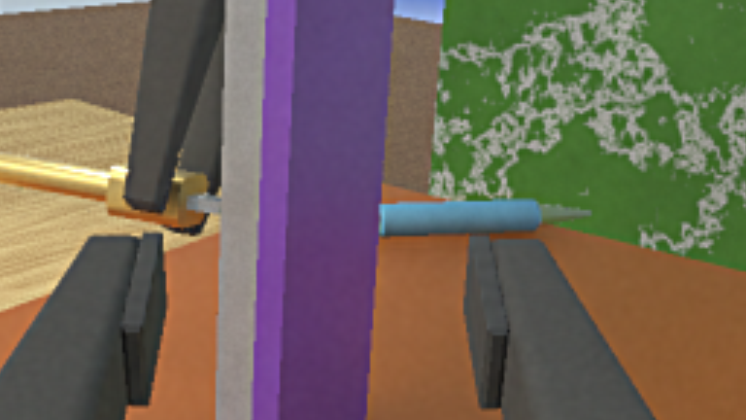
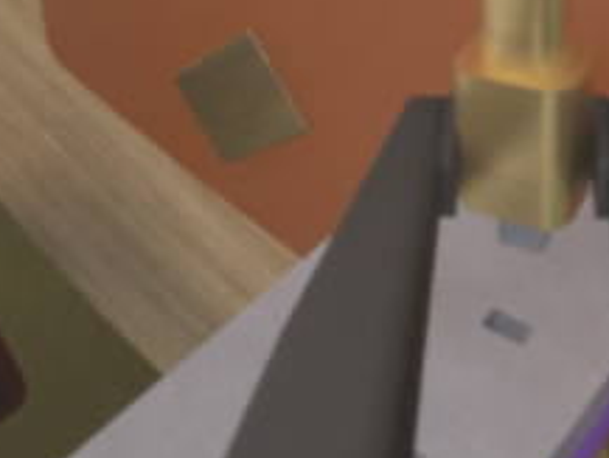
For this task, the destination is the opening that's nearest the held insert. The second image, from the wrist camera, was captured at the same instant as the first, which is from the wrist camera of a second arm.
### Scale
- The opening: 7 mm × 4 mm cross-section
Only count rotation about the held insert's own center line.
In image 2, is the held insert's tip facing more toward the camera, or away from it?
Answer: away
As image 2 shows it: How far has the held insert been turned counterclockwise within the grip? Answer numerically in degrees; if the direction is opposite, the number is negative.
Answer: -22
